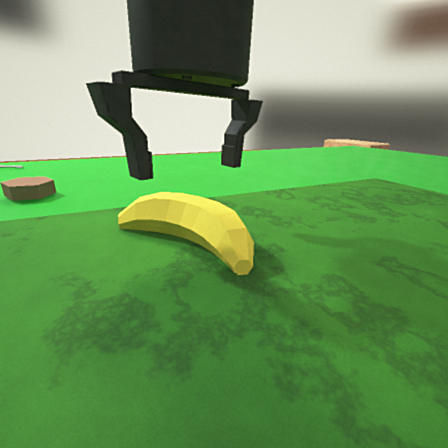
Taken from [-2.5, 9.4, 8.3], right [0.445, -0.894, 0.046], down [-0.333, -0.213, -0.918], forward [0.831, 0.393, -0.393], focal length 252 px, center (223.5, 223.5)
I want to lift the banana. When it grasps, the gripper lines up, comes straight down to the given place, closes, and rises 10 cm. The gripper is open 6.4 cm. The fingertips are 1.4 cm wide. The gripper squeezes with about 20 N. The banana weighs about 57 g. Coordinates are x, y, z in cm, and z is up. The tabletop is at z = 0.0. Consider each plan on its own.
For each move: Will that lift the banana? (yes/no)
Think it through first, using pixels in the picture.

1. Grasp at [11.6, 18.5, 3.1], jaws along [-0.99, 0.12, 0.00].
Open fingertips: [159, 208] and [220, 187]
Their height above the table: 3.1 cm
Way in: clear.
Between the pads: nothing. They close 0.3 cm short of it.
Answer: no

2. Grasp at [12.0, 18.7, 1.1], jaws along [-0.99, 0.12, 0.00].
Open fingertips: [162, 235] and [219, 209]
Their height above the table: 1.1 cm
Way in: clear.
The fingers overlap it by 1.7 cm from their tips.
Width at the pads: 3.2 cm
Once gripped, the pads press on it head-on.
Weight: about 57 g
Center of mass: [189, 221], 0.5 cm horizontally from the middle of where it's gripped
The pads can hold that.
Answer: yes

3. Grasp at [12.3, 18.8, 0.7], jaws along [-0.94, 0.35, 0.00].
Open fingertips: [157, 237] and [226, 216]
Their height above the table: 0.7 cm
Way in: clear.
The fingers overlap it by 2.1 cm from their tips.
Width at the pads: 3.5 cm
Once gripped, the pads press on it about 5° from head-on.
Weight: about 57 g
Center of mass: [189, 221], 0.5 cm horizontally from the middle of where it's gripped
The pads can hold that.
Answer: yes
